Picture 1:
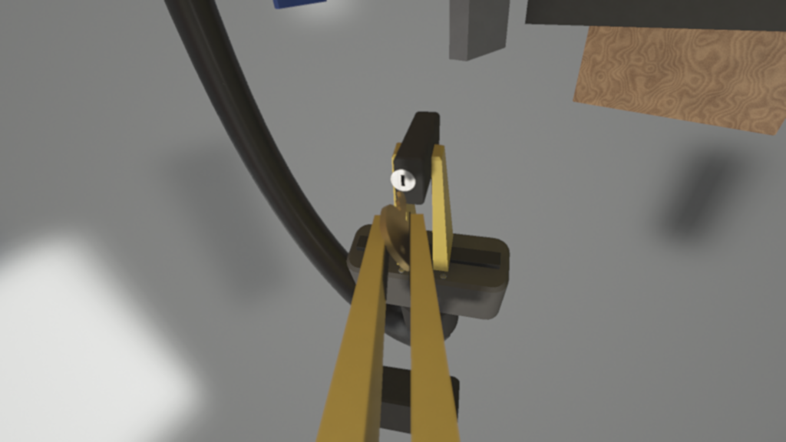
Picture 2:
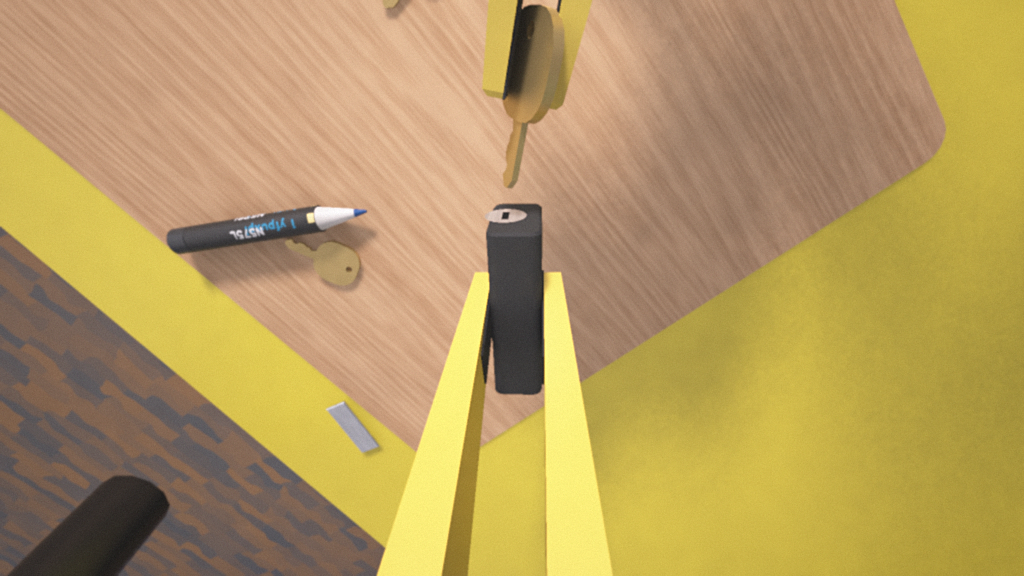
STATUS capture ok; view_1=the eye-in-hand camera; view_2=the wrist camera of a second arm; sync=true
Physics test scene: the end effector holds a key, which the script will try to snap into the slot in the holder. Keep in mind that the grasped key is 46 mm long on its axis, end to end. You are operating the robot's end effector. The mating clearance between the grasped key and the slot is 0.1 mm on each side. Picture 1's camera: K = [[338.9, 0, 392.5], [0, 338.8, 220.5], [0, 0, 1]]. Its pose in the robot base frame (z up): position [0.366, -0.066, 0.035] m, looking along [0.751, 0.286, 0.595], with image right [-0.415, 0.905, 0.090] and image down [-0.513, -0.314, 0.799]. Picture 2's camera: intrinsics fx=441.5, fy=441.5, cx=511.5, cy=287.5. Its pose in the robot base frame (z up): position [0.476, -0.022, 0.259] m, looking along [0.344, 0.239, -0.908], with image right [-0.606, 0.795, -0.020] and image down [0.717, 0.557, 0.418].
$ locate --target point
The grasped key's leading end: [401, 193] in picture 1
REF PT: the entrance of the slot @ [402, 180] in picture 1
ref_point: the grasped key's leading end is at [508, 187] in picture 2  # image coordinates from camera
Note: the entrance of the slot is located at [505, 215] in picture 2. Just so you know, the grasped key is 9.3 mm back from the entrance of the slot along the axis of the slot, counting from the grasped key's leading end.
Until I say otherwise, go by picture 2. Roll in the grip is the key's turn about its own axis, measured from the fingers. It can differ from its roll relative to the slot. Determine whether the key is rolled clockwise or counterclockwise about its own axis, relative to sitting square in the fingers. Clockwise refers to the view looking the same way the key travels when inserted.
counterclockwise
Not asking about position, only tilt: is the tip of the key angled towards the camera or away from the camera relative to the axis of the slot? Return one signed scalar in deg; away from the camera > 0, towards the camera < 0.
1
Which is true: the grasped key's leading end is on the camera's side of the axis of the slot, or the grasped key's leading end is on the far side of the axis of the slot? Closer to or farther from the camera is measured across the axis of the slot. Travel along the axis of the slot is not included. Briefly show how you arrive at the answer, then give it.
Picture 2: tip at [508, 187], slot at [505, 215]
Picture 1: tip at [401, 193], slot at [402, 180]
Let g be the gap along the axis, d the offset away from picture 2's camera, and s the offset to the right in picture 2
s ≈ 1.1 mm
In picture 2 it looks 8.4 mm out along the axis: 0.95 g + 0.31 d = 8.4
In picture 1 it looks 6.1 mm out along the axis: 0.59 g - 0.73 d - 0.34 s = 6.1
Solving: g = 9.3 mm, d = -1.4 mm
=> camera's side
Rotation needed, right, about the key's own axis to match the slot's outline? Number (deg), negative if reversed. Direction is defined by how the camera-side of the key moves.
-27
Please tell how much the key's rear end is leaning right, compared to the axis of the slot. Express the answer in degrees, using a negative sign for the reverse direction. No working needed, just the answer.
12
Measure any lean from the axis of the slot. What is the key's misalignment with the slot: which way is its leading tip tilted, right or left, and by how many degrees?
Left, 12 degrees
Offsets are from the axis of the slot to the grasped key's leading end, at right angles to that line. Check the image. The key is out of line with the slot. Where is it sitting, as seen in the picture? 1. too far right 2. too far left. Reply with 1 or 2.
1
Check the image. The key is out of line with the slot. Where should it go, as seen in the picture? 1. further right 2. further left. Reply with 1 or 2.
2
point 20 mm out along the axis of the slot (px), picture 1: [393, 203]
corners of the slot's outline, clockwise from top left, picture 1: [400, 174], [404, 174], [405, 186], [401, 186]
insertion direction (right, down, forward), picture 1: [0.24, -0.64, 0.73]
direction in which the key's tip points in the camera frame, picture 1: [0.04, -0.65, 0.76]
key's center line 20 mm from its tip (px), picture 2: [520, 116]
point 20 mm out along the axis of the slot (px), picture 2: [503, 149]
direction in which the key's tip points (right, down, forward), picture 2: [-0.18, 0.87, 0.47]
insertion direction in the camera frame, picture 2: [0.03, 0.89, 0.46]
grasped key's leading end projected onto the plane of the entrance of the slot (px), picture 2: [509, 217]
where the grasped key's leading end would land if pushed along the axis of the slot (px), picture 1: [405, 182]
